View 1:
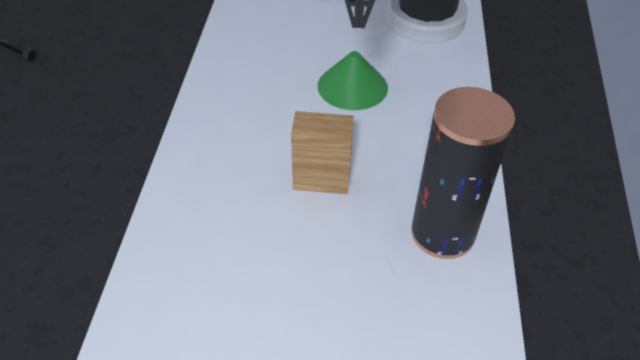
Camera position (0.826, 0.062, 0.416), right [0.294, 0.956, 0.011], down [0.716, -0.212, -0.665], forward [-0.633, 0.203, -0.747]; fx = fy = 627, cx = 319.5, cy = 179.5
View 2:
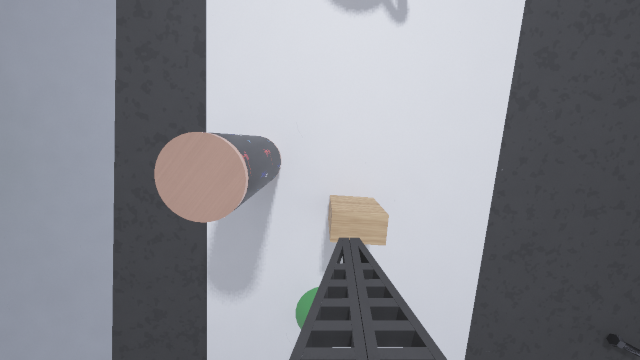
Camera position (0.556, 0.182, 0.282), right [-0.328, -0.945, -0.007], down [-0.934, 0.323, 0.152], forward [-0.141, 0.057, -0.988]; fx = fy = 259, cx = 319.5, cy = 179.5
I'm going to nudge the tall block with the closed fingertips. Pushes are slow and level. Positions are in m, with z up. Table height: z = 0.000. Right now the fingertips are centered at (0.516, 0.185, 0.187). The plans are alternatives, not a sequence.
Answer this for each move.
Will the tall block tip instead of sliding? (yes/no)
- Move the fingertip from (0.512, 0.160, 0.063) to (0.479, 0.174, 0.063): yes
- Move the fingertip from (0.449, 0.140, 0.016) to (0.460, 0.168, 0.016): no
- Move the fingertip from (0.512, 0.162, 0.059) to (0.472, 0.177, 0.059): yes
